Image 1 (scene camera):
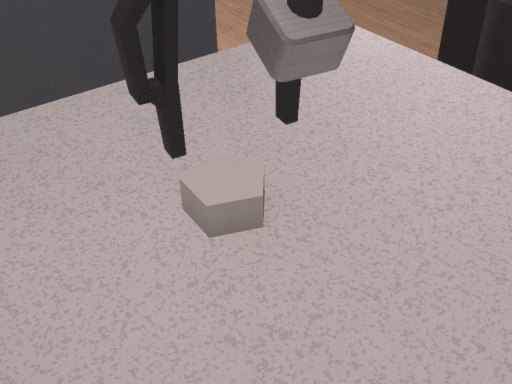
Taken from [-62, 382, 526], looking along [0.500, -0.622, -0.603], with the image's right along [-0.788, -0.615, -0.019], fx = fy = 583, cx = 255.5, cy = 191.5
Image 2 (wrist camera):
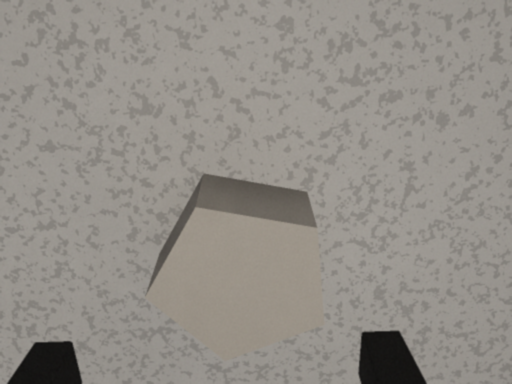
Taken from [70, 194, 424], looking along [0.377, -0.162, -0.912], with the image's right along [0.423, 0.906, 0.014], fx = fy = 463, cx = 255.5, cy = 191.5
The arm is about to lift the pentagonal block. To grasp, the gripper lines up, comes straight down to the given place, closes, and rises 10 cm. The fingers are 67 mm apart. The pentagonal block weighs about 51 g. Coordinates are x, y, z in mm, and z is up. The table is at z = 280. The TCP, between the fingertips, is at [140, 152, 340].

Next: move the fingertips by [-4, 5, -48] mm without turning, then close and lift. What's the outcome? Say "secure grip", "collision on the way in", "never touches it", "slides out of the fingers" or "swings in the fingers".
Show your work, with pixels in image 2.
Open fingertips: [132, 239] and [336, 232]
Their height above the table: 12 mm
Way in: clear.
The fingers overlap it by 14 mm from their tips.
Width at the pads: 49 mm
Once gripped, the pads press on it about 20° from head-on.
Weight: about 51 g
Center of mass: [242, 264], 10 mm horizontally from the middle of where it's gripped
The pads can hold that.
Answer: secure grip
